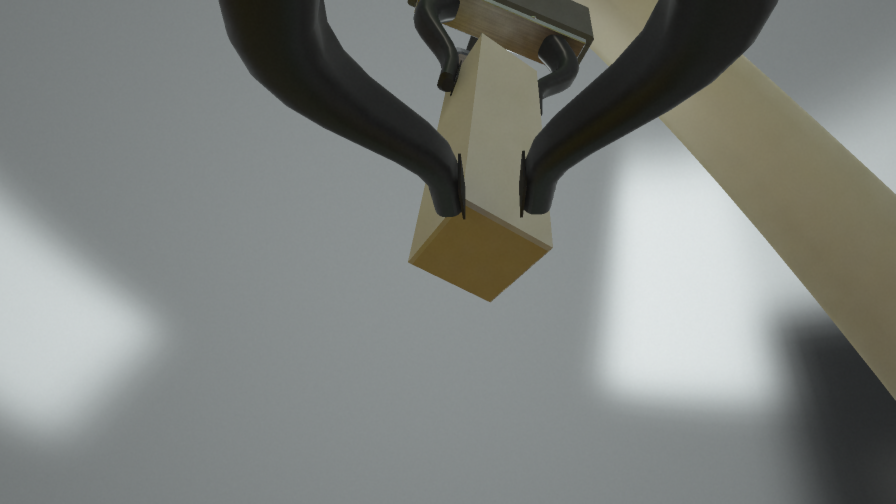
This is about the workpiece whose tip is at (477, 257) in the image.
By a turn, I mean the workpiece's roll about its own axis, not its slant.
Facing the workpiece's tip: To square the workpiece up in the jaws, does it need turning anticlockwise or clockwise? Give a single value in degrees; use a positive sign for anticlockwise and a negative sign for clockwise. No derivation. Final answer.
13
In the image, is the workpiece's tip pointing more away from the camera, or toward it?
Toward
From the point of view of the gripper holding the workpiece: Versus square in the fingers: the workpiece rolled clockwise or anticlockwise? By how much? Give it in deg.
Anticlockwise, 13°
